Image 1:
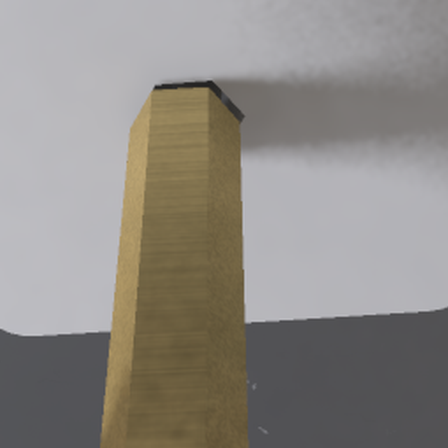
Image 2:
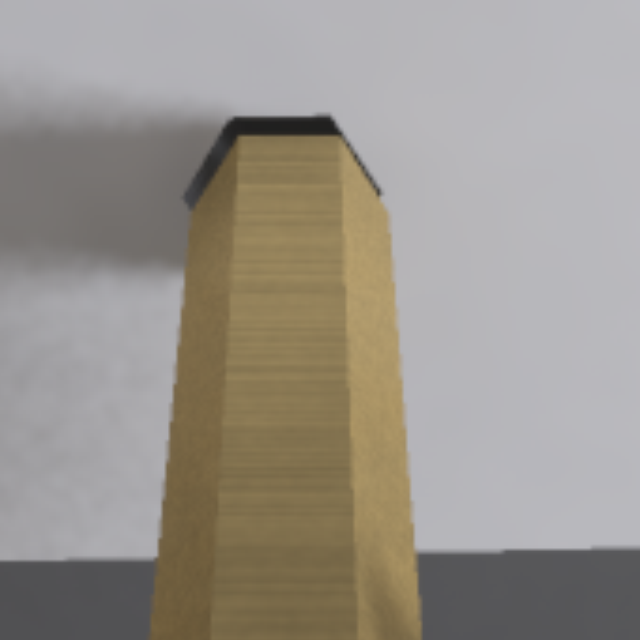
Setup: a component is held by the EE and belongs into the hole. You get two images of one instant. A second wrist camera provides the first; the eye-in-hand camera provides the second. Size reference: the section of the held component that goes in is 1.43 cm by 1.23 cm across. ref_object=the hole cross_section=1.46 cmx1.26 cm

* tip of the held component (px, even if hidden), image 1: [184, 122]
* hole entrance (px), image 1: [189, 120]
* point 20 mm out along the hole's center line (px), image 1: [186, 232]
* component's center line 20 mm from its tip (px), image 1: [181, 235]
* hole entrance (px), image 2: [282, 195]
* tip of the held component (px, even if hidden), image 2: [289, 209]
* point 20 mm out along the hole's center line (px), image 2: [280, 346]
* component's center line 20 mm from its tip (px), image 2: [288, 362]
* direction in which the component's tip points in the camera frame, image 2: [0.00, -0.30, 0.95]
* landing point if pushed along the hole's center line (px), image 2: [290, 202]
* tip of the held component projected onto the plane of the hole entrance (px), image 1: [185, 117]
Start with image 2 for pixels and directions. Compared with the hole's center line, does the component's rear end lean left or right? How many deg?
0.0°
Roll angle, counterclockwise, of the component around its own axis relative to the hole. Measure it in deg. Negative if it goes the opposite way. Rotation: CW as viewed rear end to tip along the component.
-1.5
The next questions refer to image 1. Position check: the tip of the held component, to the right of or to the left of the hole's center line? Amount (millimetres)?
0.6 mm left
